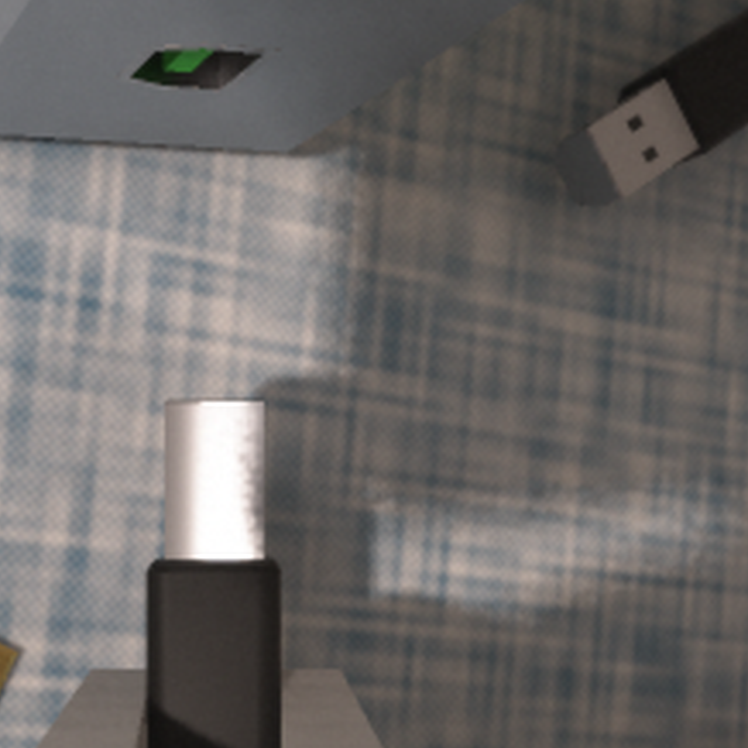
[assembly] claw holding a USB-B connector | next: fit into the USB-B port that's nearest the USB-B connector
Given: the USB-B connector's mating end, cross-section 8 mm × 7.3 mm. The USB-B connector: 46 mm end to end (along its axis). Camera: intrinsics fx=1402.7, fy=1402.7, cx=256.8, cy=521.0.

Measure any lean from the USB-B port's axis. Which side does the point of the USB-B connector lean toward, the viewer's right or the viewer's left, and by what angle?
The viewer's right, 3°
